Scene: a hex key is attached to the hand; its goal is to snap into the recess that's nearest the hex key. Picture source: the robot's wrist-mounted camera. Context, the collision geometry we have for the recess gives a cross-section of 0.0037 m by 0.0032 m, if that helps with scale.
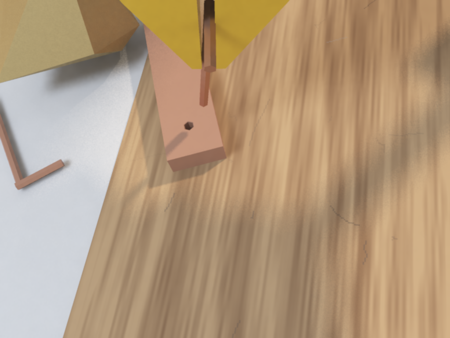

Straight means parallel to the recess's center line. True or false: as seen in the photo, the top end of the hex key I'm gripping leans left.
False

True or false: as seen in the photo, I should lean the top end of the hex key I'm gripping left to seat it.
True

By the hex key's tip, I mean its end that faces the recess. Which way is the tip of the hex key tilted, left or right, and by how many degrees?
Left, 10 degrees

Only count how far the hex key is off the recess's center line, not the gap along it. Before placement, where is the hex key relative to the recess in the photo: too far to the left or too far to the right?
It's too far to the right.

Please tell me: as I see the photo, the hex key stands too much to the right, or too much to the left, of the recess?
Too much to the right

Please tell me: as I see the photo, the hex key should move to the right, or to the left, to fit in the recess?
To the left

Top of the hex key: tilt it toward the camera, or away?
Away

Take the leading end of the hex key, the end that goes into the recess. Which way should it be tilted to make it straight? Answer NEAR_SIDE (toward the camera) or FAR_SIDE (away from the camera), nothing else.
NEAR_SIDE
